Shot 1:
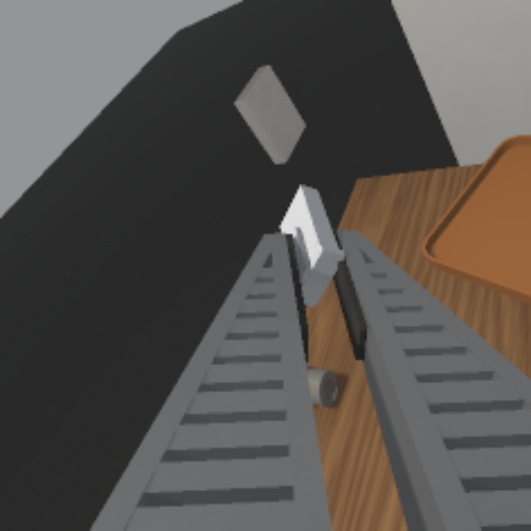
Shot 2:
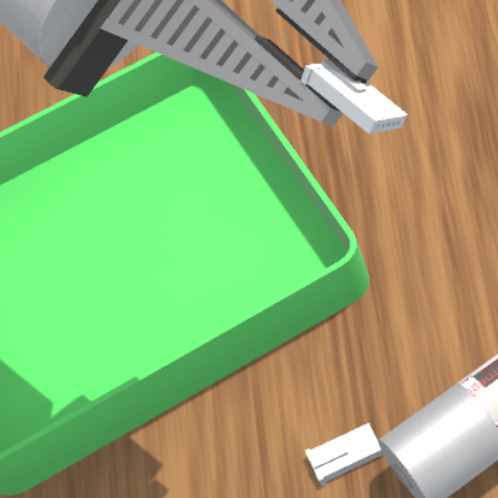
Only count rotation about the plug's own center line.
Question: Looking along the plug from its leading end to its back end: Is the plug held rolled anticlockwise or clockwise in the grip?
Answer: anticlockwise

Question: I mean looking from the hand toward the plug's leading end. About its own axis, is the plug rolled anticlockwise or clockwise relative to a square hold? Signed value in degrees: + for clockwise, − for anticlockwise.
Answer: 23
